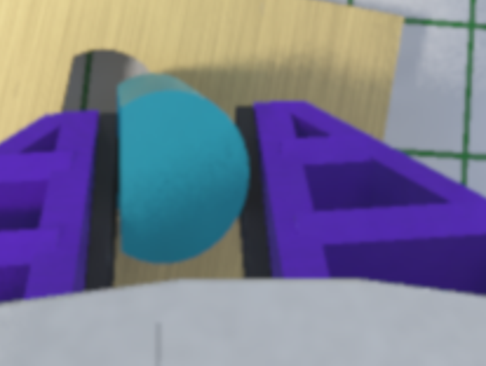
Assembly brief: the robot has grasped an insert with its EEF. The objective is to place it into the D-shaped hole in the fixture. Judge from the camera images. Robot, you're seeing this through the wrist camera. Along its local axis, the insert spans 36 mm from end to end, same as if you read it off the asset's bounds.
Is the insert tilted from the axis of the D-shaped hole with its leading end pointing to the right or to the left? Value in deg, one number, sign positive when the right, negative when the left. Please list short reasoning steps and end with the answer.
Leading end at (151, 133)
30 mm back along its center line: (164, 166)
If it were straight, that would be at (146, 200)
The difference has a component of 17.6 px to the right
At about 12.53 px/mm, that's 17.6 / 12.53 = 1.4 mm
Its tail end leans asin(1.4 / 30) = 3° that way, so its leading end points to the left
Final answer: -3

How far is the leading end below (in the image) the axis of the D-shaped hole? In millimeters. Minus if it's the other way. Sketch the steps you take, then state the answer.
Leading end at (151, 133), D-shaped hole at (100, 113)
Gap along the axis ≈ 7.1 mm
Pushed straight in, it lands at (152, 122)
Its miss has a component of 10.1 px toward the bottom of the picture
Scale that way ≈ 9.26 px/mm
Offset = 10.1 / 9.26 = 1.1 mm
Final answer: 1.1

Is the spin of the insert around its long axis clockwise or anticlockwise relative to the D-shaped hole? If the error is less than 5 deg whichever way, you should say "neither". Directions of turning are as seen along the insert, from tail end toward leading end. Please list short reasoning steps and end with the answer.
Across its leading end, its midline runs from (105, 136) to (196, 130)
Matched to the D-shaped hole, that would run from (106, 125) to (195, 141)
So it's rolled about 13° anticlockwise
Final answer: anticlockwise

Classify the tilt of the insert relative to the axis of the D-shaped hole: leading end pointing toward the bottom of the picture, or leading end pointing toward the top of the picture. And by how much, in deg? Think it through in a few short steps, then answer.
Leading end at (151, 133)
30 mm back along its center line: (164, 166)
If it were straight, that would be at (146, 200)
The difference has a component of 32.6 px toward the top of the picture
At about 13.12 px/mm, that's 32.6 / 13.12 = 2.5 mm
Its tail end leans asin(2.5 / 30) = 5° that way, so its leading end points toward the bottom of the picture
Final answer: down, 5 deg
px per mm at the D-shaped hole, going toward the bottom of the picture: 9.3
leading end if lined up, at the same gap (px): (96, 124)
